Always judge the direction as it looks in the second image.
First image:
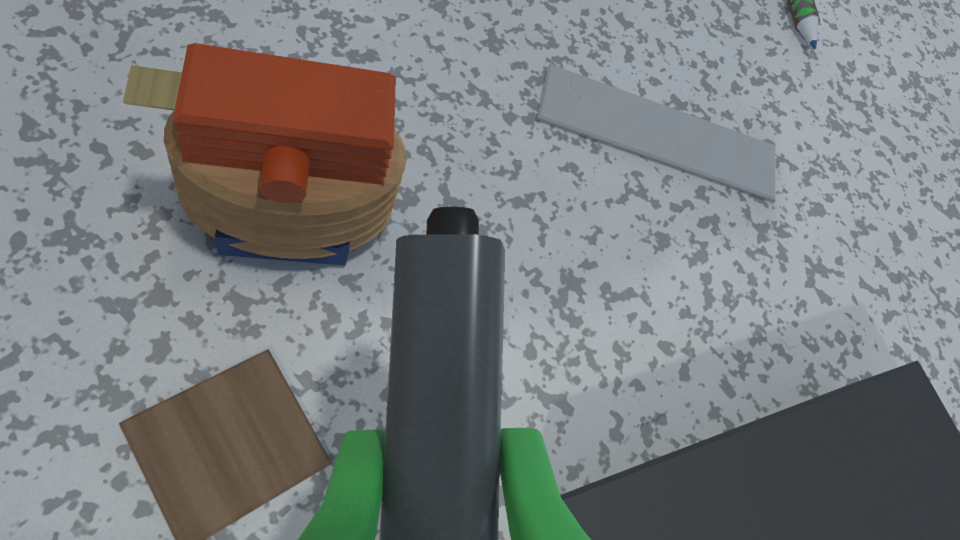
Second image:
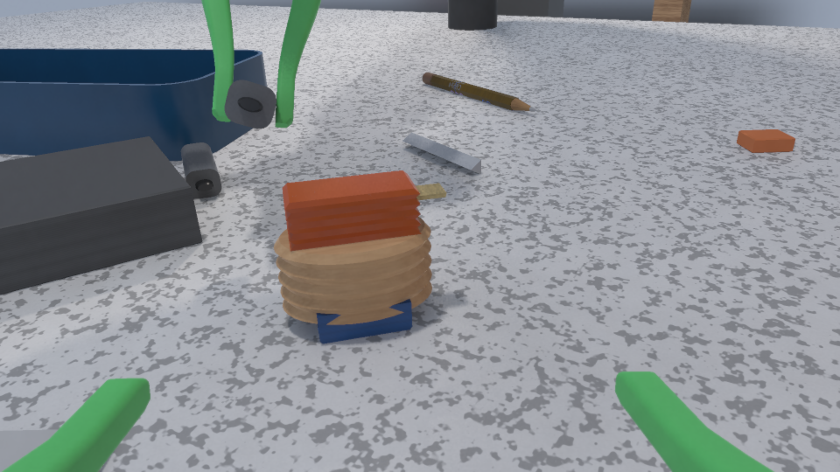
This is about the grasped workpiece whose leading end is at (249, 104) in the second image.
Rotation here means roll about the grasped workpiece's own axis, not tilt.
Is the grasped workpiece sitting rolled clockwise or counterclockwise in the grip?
clockwise
